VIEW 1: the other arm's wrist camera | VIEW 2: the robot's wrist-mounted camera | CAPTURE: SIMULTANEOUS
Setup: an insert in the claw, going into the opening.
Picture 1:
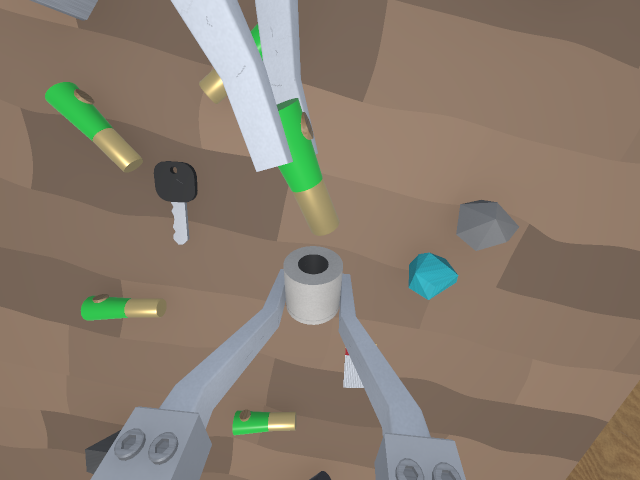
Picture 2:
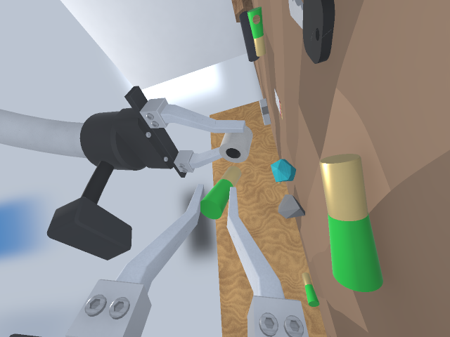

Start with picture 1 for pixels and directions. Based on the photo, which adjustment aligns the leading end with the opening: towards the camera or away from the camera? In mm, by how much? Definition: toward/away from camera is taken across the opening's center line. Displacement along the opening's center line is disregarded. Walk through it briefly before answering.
Picture 1: leading end at (325, 226), opening at (313, 263)
Picture 2: leading end at (234, 172), opening at (233, 153)
Let g be the gap along the axis, d the offset away from picture 1's camera, and s the offset to the right in picture 1
s ≈ 4.4 mm
In picture 1 it looks 14.4 mm out along the axis: 0.76 g + 0.65 d - 0.02 s = 14.4
In picture 2 it looks 13.6 mm out along the axis: 0.78 g - 0.29 d + 0.56 s = 13.6
Solving: g = 15.7 mm, d = 3.9 mm
Answer: towards, 3.9 mm

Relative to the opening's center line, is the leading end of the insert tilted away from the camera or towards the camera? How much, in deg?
away, 1°

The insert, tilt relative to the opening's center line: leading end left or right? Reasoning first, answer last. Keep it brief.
Leading end at (325, 226)
30 mm back along its center line: (294, 154)
If it were straight, that would be at (328, 148)
The difference has a component of 34.3 px left
At about 3.07 px/mm, that's 34.3 / 3.07 = 11.2 mm
Its tail end leans asin(11.2 / 30) = 22° that way, so its leading end points right
Answer: right
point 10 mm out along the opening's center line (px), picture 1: (313, 244)
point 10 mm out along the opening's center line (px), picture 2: (230, 162)
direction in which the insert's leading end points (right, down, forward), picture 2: [0.37, -0.50, 0.78]
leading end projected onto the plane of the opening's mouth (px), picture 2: (238, 157)
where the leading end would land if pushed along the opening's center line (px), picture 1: (324, 258)

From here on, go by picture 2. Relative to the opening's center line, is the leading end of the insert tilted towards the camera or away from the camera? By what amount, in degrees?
away, 19°
